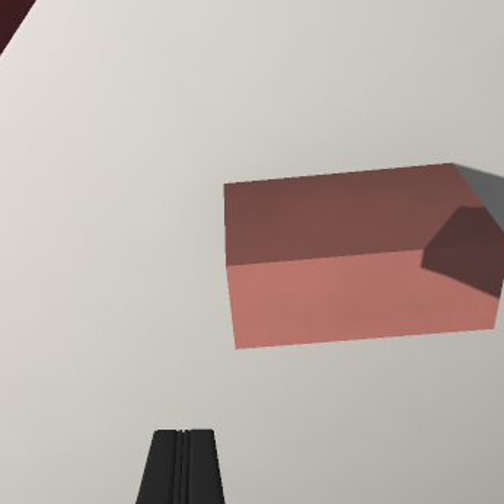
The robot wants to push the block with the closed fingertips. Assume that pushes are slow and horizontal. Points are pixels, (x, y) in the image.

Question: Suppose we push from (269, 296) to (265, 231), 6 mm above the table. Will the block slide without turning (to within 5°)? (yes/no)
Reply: no

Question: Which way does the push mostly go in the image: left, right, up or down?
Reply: up
